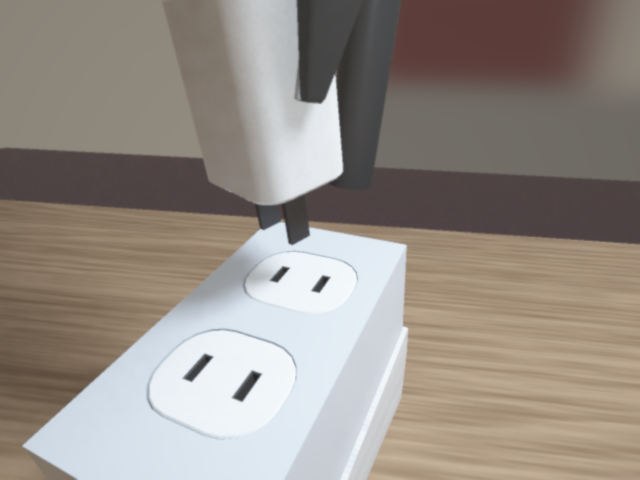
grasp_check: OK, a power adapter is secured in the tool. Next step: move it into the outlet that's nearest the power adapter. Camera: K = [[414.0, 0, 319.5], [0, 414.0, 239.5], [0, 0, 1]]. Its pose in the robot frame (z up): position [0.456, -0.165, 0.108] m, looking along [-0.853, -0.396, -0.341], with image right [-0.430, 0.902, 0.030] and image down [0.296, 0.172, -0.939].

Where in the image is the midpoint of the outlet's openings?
(300, 278)
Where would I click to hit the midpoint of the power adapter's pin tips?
(284, 233)
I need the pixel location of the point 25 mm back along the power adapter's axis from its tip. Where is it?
(269, 143)
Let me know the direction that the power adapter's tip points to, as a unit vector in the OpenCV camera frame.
[0.10, 0.85, 0.51]
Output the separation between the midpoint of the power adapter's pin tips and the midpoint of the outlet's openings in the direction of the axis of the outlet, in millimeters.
11.7
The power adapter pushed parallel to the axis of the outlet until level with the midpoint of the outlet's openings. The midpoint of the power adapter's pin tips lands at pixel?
(289, 268)
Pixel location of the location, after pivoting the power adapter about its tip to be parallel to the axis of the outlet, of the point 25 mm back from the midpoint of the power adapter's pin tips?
(272, 143)
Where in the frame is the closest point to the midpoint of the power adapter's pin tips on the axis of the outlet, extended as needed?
(295, 243)
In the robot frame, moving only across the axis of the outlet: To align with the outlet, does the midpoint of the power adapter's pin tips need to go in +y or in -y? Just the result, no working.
+y
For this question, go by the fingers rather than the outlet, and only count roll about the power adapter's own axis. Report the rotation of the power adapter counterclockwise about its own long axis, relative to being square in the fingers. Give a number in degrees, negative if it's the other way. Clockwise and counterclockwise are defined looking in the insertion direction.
3
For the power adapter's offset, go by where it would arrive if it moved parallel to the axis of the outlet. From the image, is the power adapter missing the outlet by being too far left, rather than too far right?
Yes
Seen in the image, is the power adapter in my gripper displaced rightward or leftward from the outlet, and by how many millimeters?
Leftward, 2.6 mm
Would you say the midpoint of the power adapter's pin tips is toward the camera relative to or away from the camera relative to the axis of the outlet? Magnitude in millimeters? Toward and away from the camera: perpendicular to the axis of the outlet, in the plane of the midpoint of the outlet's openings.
5.7 mm away
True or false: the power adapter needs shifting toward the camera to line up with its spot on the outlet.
True
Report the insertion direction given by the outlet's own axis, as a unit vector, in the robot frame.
[-0.23, 0.00, -0.97]
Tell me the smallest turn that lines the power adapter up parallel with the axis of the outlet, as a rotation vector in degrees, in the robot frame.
[-2, 0, 1]
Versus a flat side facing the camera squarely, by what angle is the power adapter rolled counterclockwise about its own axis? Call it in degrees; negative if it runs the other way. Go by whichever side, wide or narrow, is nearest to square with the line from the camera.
33
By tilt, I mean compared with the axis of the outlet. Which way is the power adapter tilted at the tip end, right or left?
Right
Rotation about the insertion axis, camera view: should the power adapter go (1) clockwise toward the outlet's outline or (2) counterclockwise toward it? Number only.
2
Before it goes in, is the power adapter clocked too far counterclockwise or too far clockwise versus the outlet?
clockwise
